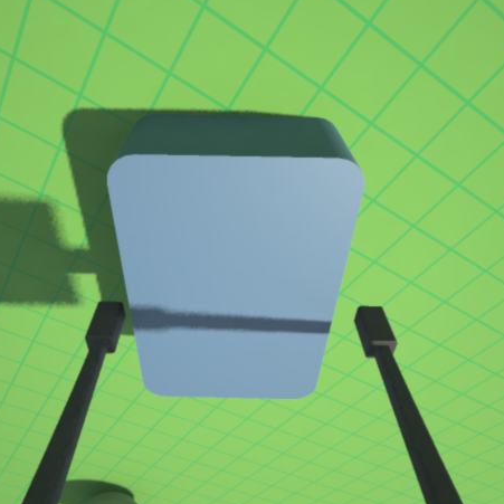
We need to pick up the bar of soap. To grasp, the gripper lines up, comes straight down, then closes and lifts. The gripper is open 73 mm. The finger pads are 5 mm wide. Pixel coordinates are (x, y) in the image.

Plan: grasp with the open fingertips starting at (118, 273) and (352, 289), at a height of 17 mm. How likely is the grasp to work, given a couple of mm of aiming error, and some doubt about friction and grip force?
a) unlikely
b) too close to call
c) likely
c
